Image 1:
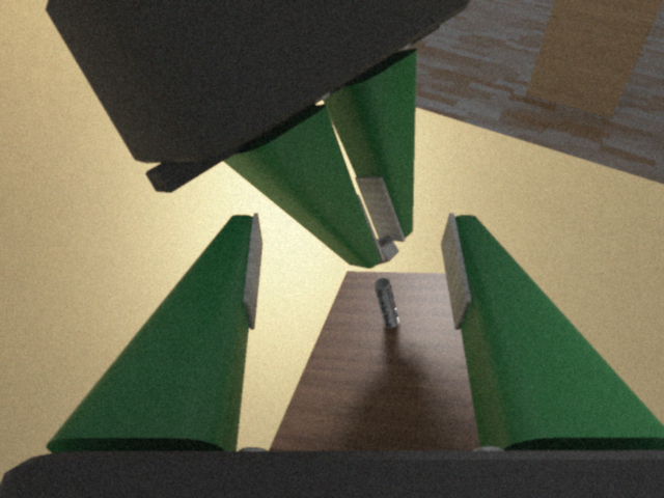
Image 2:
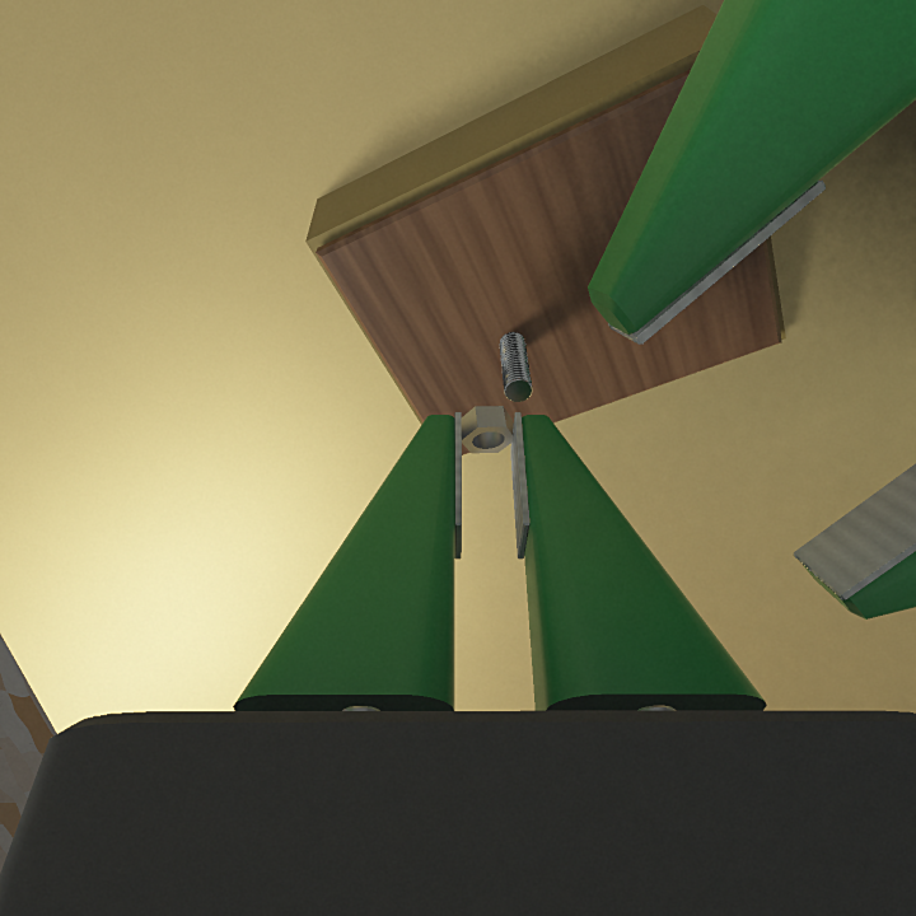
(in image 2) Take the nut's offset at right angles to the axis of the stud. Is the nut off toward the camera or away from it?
away
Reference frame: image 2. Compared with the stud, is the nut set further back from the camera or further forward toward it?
Further back
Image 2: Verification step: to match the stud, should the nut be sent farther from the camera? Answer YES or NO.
NO
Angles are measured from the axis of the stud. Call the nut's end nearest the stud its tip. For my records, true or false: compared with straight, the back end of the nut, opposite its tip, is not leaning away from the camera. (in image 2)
False
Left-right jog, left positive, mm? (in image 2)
-7 mm
